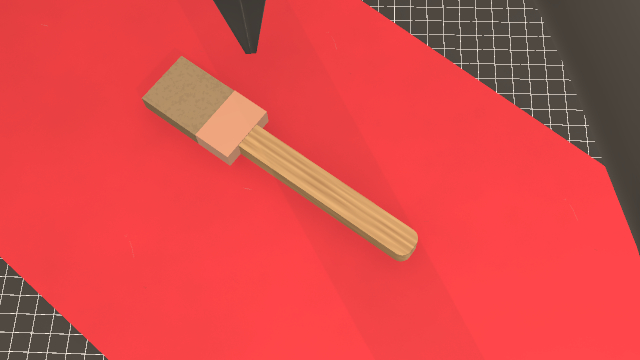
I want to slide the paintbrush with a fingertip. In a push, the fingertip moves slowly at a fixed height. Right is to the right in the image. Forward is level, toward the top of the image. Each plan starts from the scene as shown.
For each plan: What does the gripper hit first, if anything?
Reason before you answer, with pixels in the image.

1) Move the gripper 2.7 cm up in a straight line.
Path of the gripper's tip: (251, 49) to (246, 25)
Height above the table: 0.8 cm to 3.5 cm
Nothing is in the way.
Answer: Nothing

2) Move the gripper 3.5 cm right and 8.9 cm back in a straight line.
Path of the gripper's tip: (251, 49) to (302, 172)
Height above the table: 0.8 cm to 0.8 cm
After 7.0 cm, a finger hits the paintbrush at (281, 141).
Answer: The paintbrush

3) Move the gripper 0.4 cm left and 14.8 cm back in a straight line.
Path of the gripper's tip: (251, 49) to (234, 266)
Height above the table: 0.8 cm to 0.8 cm
After 3.3 cm, a finger hits the paintbrush at (240, 95).
Answer: The paintbrush

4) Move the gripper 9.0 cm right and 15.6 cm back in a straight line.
Path of the gripper's tip: (251, 49) to (396, 277)
Height above the table: 0.8 cm to 0.8 cm
After 9.4 cm, a finger hits the paintbrush at (316, 165).
Answer: The paintbrush
